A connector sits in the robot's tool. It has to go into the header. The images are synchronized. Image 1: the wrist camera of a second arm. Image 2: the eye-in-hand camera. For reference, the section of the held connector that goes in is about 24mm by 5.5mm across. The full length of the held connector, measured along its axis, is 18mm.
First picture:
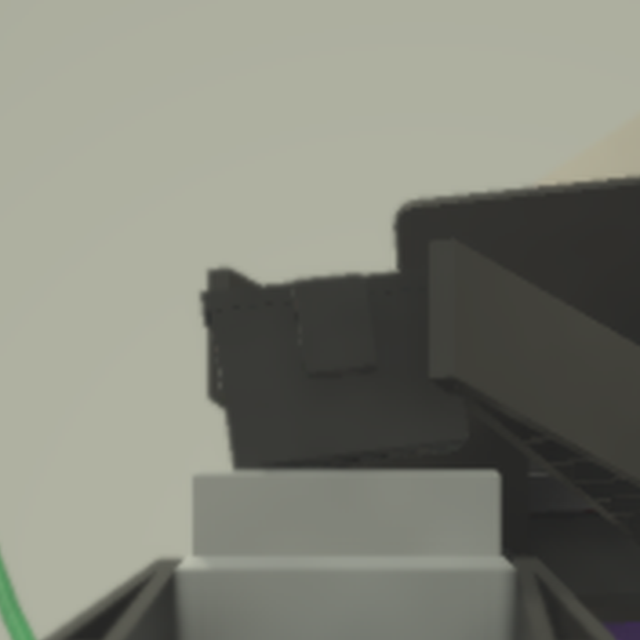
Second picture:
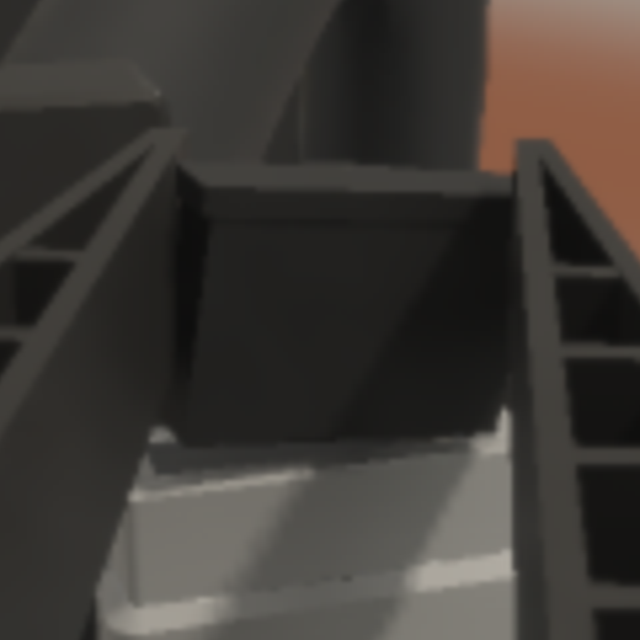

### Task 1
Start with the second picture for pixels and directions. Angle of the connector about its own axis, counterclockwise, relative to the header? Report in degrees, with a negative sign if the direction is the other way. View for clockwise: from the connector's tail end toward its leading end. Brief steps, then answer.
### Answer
Across its leading end, its midline runs from (167, 433) to (478, 421)
Matched to the header, that would run from (160, 423) to (488, 430)
So it's rolled about 8° counterclockwise
Answer: 8
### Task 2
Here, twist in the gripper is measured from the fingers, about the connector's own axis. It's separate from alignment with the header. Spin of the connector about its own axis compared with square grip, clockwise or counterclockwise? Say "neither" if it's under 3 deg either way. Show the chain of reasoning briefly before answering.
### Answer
Across its leading end, its midline runs from (167, 433) to (478, 421)
Square in the fingers, that would run from (159, 401) to (499, 453)
So it's rolled about 29° counterclockwise
Answer: Counterclockwise
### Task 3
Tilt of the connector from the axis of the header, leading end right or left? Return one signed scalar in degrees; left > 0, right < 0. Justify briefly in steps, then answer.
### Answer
Leading end at (330, 427)
10 mm back along its center line: (350, 292)
If it were straight, that would be at (328, 290)
The difference has a component of 22.5 px right
At about 14.64 px/mm, that's 22.5 / 14.64 = 1.5 mm
Its tail end leans asin(1.5 / 10) = 9° that way, so its leading end points left
Answer: 9
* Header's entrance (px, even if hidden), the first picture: (349, 476)
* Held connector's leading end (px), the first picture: (351, 460)
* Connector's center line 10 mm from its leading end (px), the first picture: (336, 364)
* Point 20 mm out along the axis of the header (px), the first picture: (348, 276)
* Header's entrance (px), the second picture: (320, 438)
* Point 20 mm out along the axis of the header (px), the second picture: (315, 167)
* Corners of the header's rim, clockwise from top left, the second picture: (140, 444), (467, 404), (496, 433), (157, 476)
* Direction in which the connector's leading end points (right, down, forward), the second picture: [-0.16, 0.95, 0.27]
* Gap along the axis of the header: 2.0 mm
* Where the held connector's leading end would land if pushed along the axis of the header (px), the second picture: (330, 453)
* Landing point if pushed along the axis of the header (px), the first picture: (351, 479)
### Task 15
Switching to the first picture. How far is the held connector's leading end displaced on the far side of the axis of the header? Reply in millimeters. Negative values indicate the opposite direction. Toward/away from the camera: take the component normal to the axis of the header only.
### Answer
2.8
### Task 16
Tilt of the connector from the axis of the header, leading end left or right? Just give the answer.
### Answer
Right
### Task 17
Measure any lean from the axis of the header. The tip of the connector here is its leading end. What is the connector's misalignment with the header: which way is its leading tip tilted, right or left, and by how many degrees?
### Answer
Right, 8 degrees
